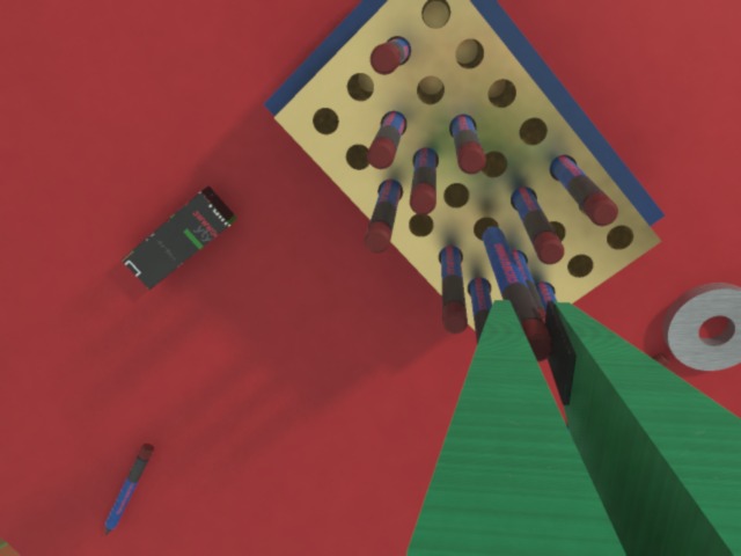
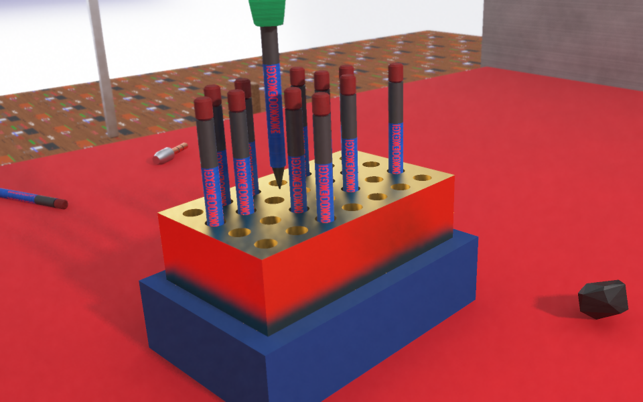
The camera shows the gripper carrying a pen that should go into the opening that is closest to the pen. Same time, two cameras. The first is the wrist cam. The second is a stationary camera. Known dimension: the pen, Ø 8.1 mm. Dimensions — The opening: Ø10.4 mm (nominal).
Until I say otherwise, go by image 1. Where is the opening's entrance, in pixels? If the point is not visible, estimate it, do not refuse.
(486, 229)

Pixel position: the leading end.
(489, 226)

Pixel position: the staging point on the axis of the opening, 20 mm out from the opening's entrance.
(490, 246)

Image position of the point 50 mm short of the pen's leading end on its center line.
(508, 276)

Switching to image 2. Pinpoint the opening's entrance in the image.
(274, 200)

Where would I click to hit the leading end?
(279, 188)

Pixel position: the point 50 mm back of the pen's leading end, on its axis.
(273, 92)

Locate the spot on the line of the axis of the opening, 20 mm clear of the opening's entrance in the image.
(271, 163)

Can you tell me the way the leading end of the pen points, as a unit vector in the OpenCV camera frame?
[0.04, 0.92, 0.40]

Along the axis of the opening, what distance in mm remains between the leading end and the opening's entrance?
6.2 mm

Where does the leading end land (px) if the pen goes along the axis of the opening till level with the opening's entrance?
(280, 200)

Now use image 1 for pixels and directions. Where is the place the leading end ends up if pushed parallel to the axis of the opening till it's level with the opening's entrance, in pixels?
(487, 221)

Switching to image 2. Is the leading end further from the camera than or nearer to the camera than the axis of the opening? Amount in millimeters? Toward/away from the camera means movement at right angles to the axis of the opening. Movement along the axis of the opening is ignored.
nearer, 0.5 mm

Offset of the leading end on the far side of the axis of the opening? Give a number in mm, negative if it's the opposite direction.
-0.5

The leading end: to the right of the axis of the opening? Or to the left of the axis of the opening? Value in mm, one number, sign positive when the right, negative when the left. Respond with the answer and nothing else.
3.1

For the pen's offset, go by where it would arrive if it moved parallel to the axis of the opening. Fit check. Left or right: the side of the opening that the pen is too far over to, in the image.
Right

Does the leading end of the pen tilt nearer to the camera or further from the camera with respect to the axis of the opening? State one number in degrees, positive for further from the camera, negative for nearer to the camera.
2.2

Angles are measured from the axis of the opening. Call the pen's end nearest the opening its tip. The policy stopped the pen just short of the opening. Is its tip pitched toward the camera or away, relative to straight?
Its tip is pitched away from the camera.
